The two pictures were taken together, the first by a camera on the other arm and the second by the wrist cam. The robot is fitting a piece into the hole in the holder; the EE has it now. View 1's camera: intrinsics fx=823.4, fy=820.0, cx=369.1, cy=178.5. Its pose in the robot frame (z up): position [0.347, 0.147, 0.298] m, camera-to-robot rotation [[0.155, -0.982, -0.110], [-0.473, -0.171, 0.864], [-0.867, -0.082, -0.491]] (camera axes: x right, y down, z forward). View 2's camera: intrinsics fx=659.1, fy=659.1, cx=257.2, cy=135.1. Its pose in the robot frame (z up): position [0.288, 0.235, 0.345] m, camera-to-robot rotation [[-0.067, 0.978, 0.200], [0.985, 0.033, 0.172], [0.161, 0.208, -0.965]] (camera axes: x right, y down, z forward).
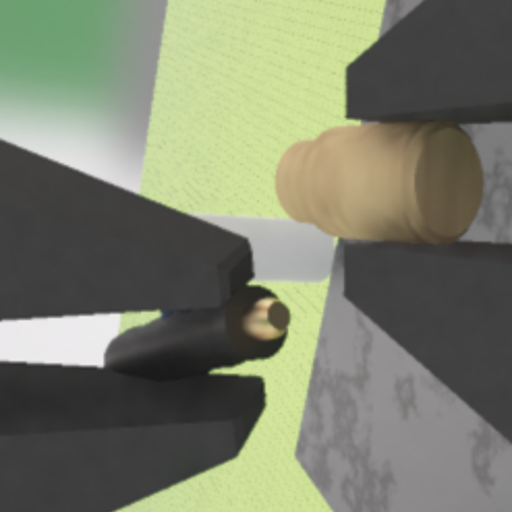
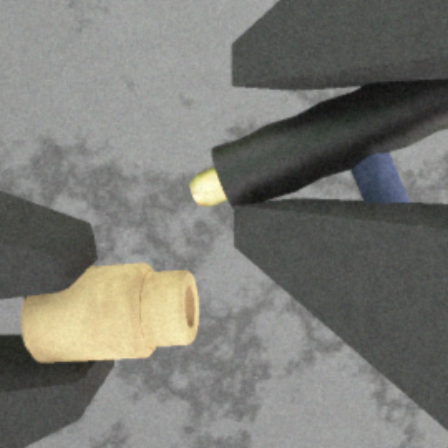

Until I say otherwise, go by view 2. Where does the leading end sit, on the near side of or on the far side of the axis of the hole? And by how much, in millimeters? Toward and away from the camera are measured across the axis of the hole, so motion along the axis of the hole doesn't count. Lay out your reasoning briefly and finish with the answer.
View 2: leading end at [195, 193], hole at [190, 306]
View 1: leading end at [279, 315], hole at [305, 181]
Let g be the gap along the axis, d the offset away from view 2's camera, and s the offset downward in view 2
s ≈ -16.2 mm
In view 2 it looks 1.3 mm out along the axis: 0.97 g + 0.25 d + 0.02 s = 1.3
In view 1 it looks 3.3 mm out along the axis: 0.65 g - 0.72 d + 0.24 s = 3.3
Solving: g = 3.4 mm, d = -6.9 mm
Final answer: 6.9 mm to the near side
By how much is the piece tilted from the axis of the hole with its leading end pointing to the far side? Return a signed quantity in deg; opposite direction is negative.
+4
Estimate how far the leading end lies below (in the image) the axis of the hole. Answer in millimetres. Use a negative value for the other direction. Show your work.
Leading end at [195, 193], hole at [190, 306]
Gap along the axis ≈ 3.5 mm
Pushed straight in, it lands at [172, 195]
Its miss has a component of 112.3 px toward the top of the picture
Scale that way ≈ 6.92 px/mm
Offset = 112.3 / 6.92 = 16.2 mm
Final answer: -16.2
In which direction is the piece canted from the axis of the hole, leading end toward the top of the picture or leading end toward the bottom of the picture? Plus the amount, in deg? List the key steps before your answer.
Leading end at [195, 193]
30 mm back along its center line: [393, 111]
If it were straight, that would be at [409, 175]
The difference has a component of 62.7 px toward the top of the picture
At about 7.27 px/mm, that's 62.7 / 7.27 = 8.6 mm
Its tail end leans asin(8.6 / 30) = 17° that way, so its leading end points toward the bottom of the picture
Final answer: 17 deg down
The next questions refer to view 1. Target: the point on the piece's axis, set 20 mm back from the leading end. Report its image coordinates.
[200, 339]
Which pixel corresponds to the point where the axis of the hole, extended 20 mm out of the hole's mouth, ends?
[216, 180]
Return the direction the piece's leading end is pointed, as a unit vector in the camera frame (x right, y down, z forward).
[0.66, -0.29, -0.69]
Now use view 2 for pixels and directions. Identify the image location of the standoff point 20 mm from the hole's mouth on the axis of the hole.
[324, 298]
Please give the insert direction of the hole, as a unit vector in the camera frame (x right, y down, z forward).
[-0.99, 0.09, 0.14]
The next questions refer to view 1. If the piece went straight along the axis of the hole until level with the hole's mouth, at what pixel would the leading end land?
[296, 318]
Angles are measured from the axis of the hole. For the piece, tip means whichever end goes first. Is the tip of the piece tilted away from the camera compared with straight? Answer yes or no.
no
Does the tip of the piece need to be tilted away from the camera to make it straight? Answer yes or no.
yes
